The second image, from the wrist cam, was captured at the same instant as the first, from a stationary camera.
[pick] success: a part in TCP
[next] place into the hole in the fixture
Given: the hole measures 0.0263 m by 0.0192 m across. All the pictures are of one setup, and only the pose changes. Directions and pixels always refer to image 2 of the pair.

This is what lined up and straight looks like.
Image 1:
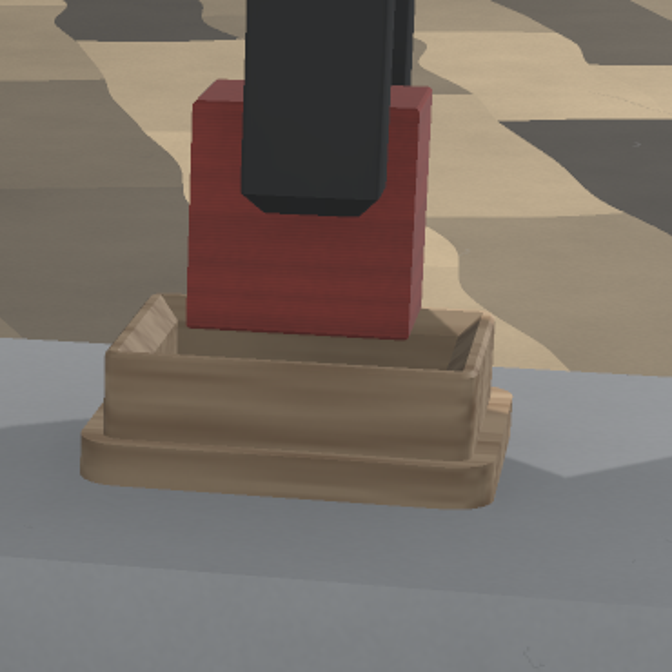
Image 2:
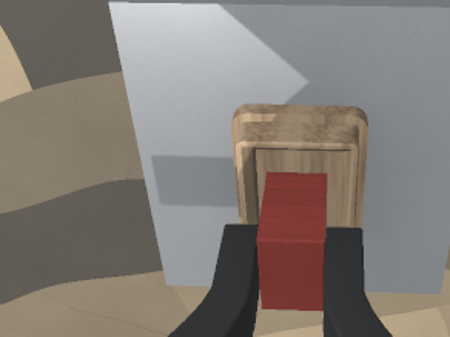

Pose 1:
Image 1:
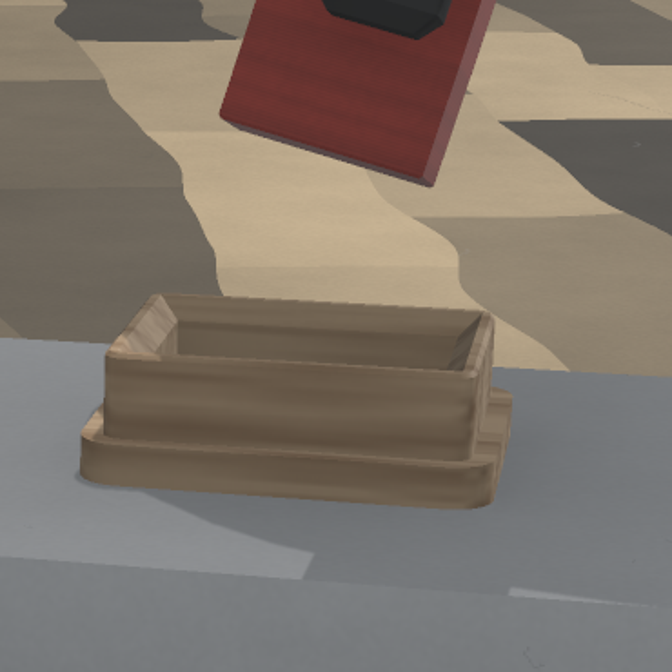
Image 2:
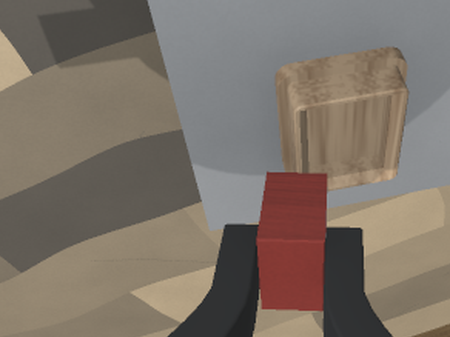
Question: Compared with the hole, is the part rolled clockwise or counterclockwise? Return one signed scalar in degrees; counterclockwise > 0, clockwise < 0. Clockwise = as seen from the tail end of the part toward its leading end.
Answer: -2
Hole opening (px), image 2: [350, 147]

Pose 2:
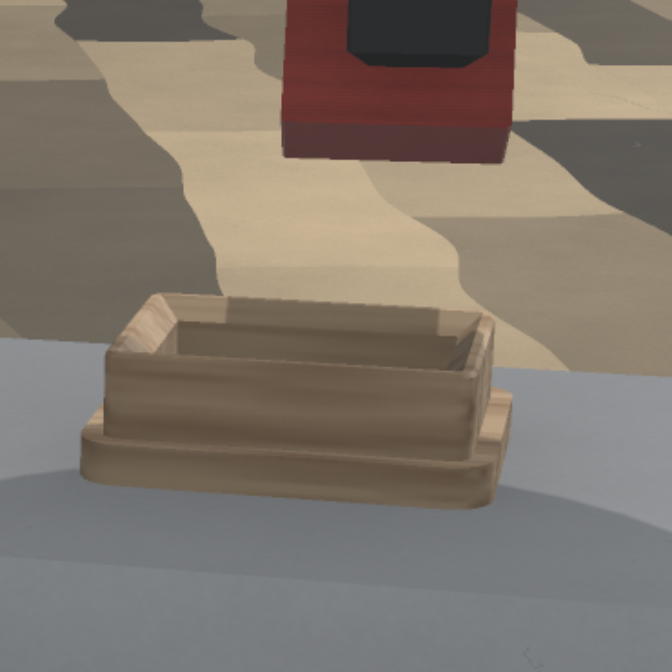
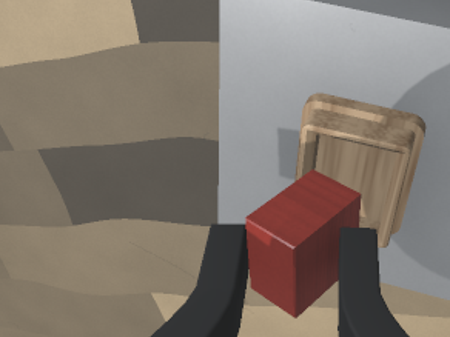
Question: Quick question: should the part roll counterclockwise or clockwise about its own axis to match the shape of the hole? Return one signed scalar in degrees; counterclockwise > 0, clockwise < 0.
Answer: -6
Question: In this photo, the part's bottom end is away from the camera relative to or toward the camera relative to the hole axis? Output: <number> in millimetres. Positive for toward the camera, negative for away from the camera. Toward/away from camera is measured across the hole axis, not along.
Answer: +7
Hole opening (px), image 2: [346, 190]

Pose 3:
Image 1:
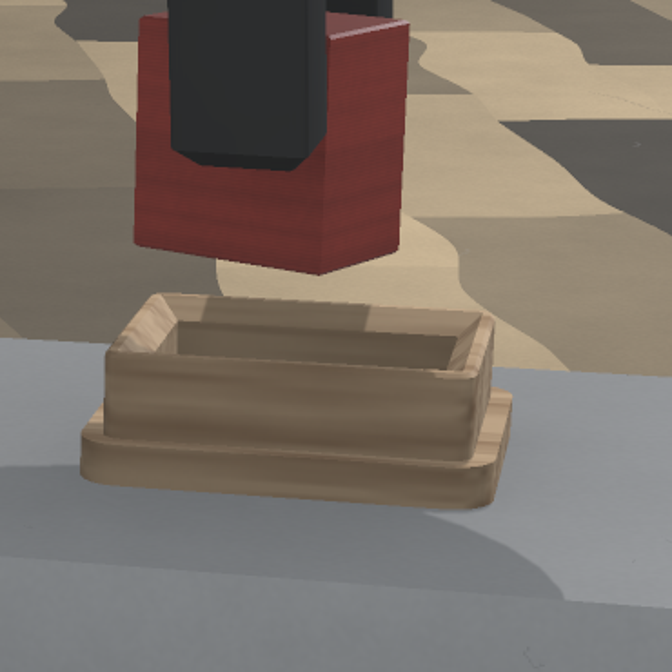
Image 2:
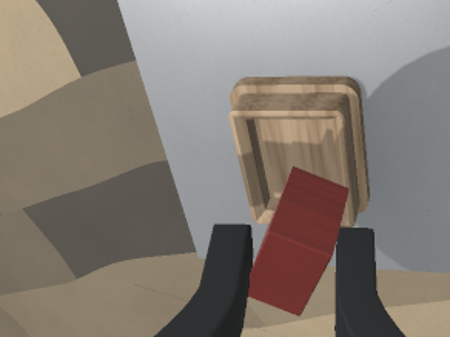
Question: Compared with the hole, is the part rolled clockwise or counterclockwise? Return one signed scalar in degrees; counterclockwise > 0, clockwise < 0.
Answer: -26
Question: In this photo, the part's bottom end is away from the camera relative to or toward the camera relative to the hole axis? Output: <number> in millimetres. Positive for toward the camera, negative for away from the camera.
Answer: -1
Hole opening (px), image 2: [294, 173]

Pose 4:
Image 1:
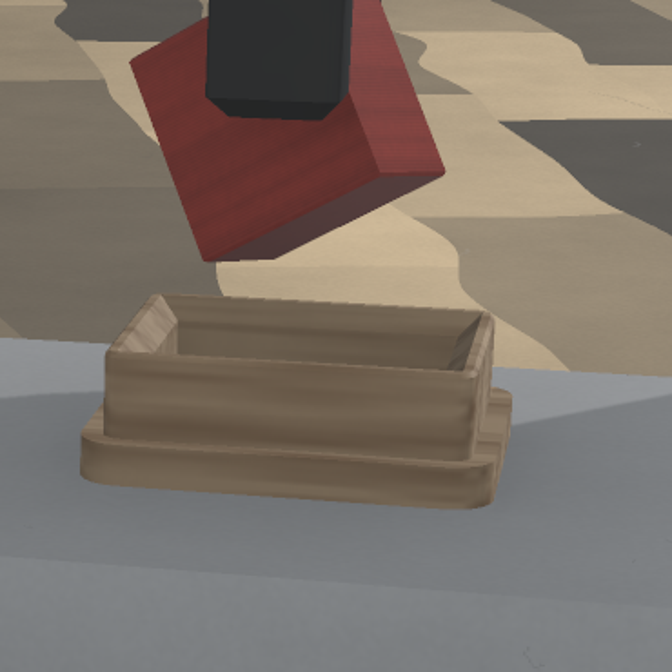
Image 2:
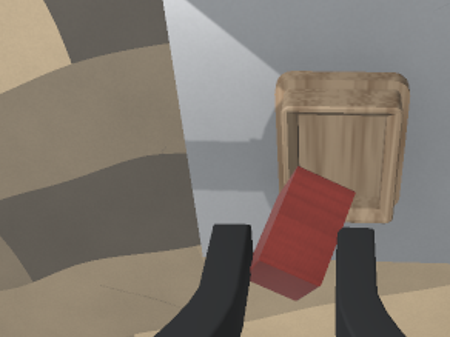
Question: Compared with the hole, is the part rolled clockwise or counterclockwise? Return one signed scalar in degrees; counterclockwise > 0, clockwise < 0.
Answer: -21
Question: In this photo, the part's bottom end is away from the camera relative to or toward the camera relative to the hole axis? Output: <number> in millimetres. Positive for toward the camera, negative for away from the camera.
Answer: +1
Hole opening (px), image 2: [340, 169]
